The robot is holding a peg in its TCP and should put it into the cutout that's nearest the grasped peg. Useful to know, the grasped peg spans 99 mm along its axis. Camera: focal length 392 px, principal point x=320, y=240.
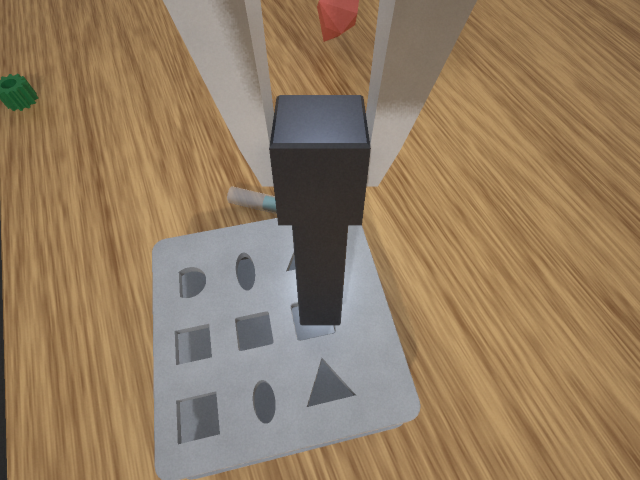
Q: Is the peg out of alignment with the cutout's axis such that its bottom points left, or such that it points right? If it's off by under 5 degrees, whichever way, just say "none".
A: none
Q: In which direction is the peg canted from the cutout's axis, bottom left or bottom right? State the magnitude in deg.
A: 0 degrees
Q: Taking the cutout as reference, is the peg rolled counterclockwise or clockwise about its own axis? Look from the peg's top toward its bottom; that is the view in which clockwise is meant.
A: clockwise
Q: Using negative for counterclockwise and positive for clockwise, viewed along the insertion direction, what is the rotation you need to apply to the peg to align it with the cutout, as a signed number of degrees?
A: -13°
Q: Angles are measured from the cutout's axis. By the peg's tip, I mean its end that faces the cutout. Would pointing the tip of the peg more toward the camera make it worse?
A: Yes
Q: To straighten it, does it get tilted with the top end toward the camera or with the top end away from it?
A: Top toward
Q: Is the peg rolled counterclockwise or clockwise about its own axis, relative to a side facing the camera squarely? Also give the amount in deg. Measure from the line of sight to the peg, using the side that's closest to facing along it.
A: 0 degrees
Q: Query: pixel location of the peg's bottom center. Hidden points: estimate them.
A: x=320, y=308
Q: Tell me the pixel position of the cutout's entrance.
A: x=312, y=317
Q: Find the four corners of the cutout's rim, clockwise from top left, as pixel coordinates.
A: x=290, y=304, x=327, y=296, x=336, y=332, x=297, y=340
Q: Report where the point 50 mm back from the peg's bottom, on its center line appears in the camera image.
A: x=320, y=237
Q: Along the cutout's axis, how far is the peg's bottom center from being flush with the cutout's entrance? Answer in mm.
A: 12 mm
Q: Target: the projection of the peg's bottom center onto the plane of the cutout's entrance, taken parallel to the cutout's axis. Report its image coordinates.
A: x=320, y=317
